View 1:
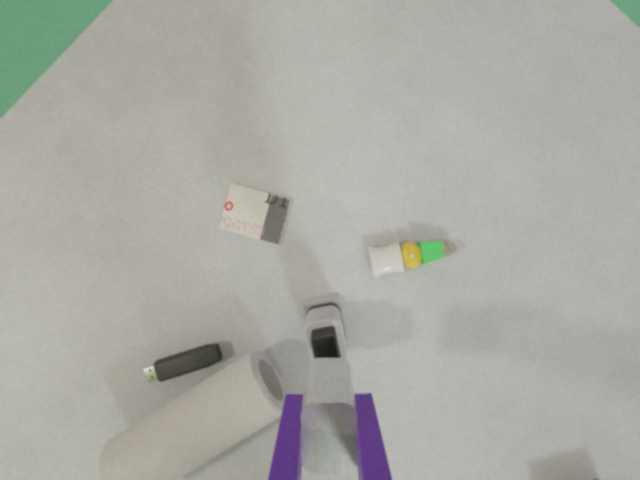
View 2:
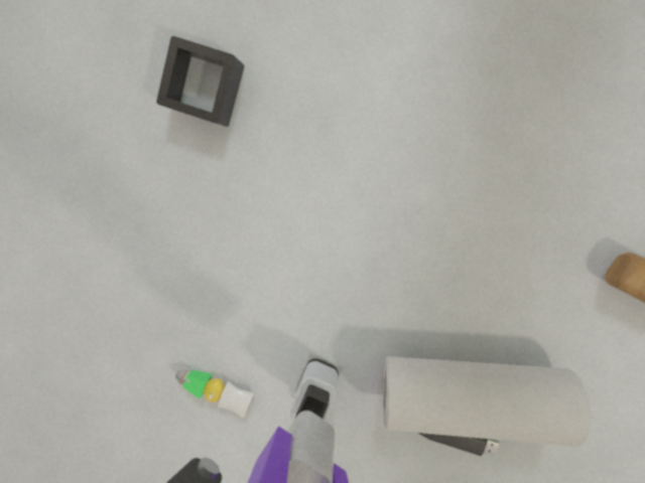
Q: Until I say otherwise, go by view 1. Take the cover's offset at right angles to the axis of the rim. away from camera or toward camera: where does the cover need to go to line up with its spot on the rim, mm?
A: toward camera, 1.7 mm

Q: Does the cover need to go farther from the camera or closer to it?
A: Closer to the camera, by 1.7 mm.

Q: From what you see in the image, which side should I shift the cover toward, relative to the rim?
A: The left

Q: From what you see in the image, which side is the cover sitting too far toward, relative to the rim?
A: The right

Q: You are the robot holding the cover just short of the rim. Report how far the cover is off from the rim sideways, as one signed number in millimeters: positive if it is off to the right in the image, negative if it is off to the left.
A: +0.7 mm

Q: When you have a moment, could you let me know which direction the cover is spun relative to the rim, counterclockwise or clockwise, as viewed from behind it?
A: Clockwise
